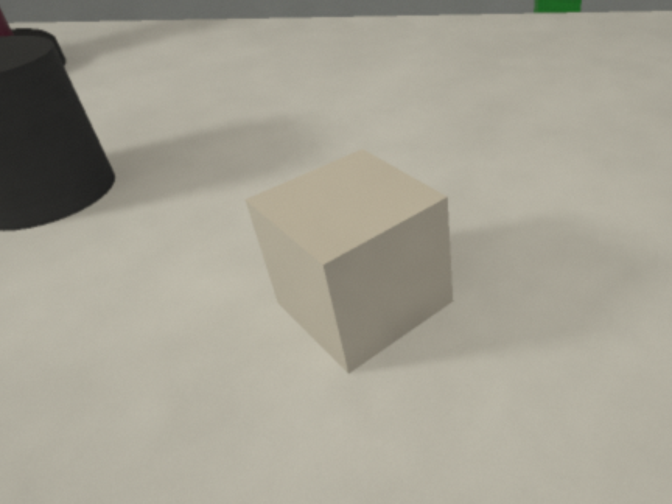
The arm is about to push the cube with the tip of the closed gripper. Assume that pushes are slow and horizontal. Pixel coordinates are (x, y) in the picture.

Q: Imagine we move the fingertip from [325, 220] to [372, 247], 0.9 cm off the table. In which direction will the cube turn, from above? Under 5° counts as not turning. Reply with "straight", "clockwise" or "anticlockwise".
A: clockwise
